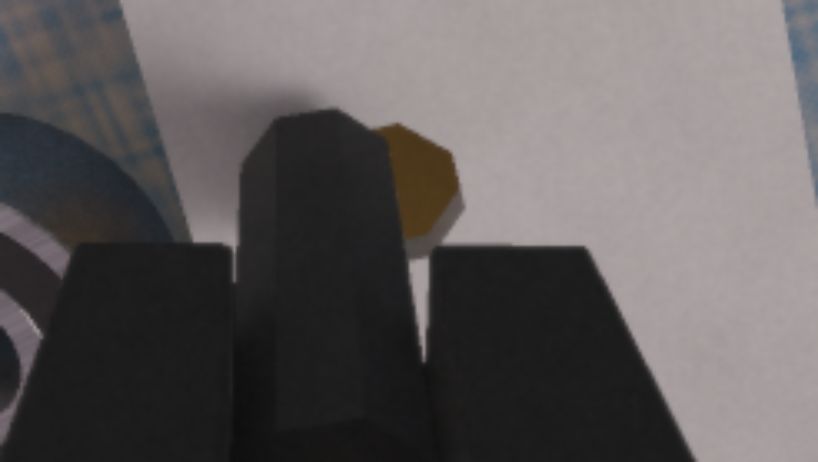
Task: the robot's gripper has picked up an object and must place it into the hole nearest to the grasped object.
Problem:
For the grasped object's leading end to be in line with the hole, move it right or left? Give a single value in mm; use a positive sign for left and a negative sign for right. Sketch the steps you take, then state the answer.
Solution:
Tip at [319, 179], hole at [384, 197]
Gap along the axis ≈ 2.8 mm
Pushed straight in, it lands at [318, 164]
Its miss has a component of 62.9 px left
Scale that way ≈ 12.39 px/mm
Offset = 62.9 / 12.39 = 5.1 mm
Final answer: -5.1
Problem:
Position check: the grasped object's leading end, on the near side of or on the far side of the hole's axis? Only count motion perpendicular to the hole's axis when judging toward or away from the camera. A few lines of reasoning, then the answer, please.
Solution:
Tip at [319, 179], hole at [384, 197]
Gap along the axis ≈ 2.8 mm
Pushed straight in, it lands at [318, 164]
Its miss has a component of 39.3 px to the near side
Scale that way ≈ 11.26 px/mm
Offset = 39.3 / 11.26 = 3.5 mm
Final answer: Near side
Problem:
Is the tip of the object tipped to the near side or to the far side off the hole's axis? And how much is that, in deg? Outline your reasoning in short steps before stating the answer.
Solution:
If it were straight, the object would be seen about 25° from end-on
It's seen about 25° from end-on
Its back end leans 25 - 25 = 0°
Final answer: 0°
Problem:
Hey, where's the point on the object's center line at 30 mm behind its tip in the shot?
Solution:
[331, 389]
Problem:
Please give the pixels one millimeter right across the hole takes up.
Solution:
12.4
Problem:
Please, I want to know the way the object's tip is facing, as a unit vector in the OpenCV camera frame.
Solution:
[0.00, -0.31, 0.95]
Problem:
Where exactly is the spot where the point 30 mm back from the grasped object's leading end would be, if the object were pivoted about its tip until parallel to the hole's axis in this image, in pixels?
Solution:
[331, 389]
